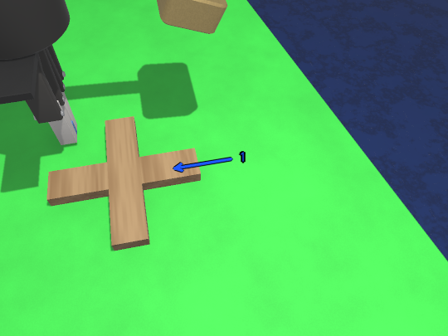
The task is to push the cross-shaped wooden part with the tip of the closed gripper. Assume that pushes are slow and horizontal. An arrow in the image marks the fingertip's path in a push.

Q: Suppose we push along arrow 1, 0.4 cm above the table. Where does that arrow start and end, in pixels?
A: From [230, 159] to [175, 168]

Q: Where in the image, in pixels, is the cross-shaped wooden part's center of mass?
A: [125, 176]

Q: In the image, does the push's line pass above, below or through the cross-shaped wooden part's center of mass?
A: Through it

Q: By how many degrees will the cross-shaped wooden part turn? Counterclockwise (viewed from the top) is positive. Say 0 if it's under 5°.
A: 0
